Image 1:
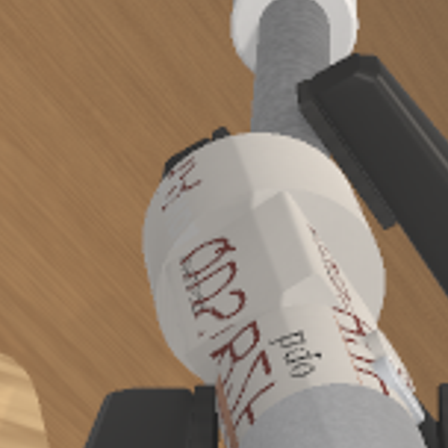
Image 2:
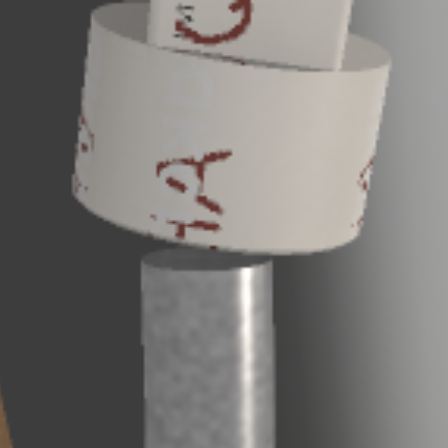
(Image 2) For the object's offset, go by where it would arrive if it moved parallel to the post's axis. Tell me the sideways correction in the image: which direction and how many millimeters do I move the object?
Left, 0.7 mm
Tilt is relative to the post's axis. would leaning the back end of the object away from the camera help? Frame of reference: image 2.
yes
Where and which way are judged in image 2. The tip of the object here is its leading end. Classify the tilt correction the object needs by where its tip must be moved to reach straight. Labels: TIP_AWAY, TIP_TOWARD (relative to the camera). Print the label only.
TIP_TOWARD
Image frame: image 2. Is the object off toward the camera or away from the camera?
away from the camera
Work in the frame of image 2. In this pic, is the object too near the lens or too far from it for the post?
Too far
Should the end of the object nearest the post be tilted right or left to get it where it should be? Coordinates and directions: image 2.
right
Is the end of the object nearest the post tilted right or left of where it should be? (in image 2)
left
